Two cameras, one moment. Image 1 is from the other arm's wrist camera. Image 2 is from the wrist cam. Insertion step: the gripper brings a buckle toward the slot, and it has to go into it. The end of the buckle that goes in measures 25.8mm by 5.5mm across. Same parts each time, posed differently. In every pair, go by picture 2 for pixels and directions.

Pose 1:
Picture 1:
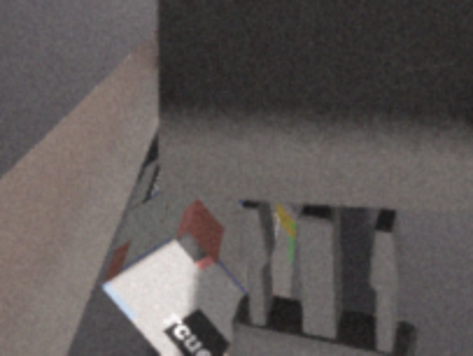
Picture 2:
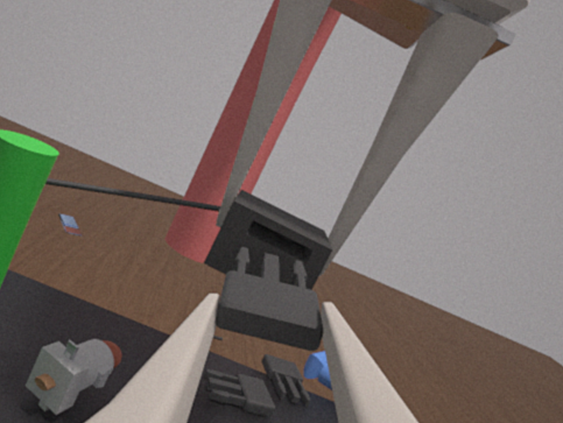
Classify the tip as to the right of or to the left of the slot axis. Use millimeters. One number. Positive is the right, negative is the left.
-3.3

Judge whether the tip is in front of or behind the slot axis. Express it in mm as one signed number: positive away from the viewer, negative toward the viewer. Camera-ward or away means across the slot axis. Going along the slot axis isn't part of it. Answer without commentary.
4.9

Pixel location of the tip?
(270,260)

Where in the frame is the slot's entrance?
(279,241)

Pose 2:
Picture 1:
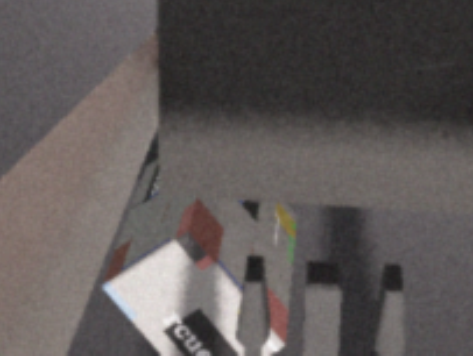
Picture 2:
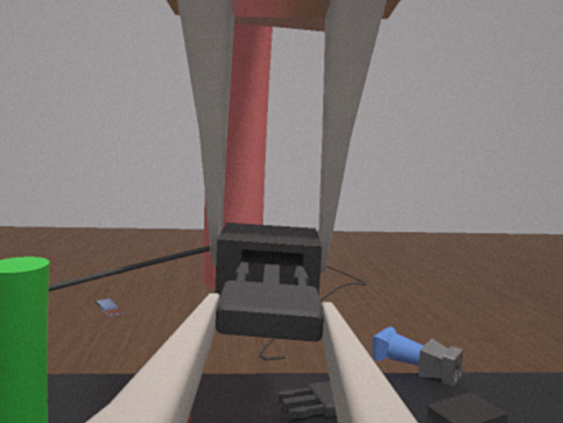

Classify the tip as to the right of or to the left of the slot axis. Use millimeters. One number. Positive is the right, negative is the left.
0.0

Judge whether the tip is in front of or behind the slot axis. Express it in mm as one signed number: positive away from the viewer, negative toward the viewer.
0.0

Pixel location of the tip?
(271,271)

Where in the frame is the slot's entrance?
(272,258)

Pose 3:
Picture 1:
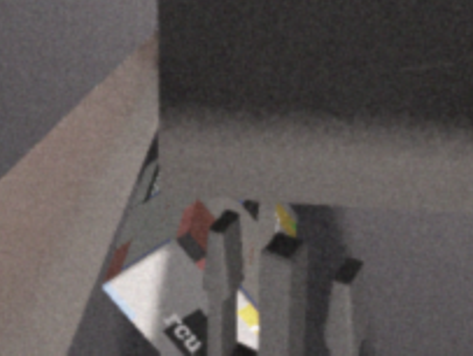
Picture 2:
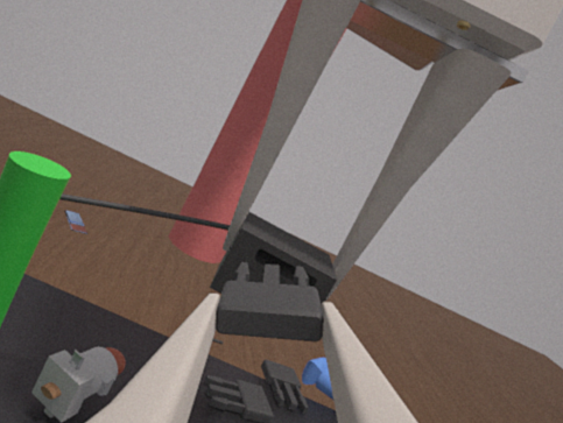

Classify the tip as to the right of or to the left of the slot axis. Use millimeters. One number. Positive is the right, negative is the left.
-5.1

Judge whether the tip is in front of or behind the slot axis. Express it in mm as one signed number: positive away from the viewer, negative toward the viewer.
-3.1

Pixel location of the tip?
(271,271)

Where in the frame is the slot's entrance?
(285,270)
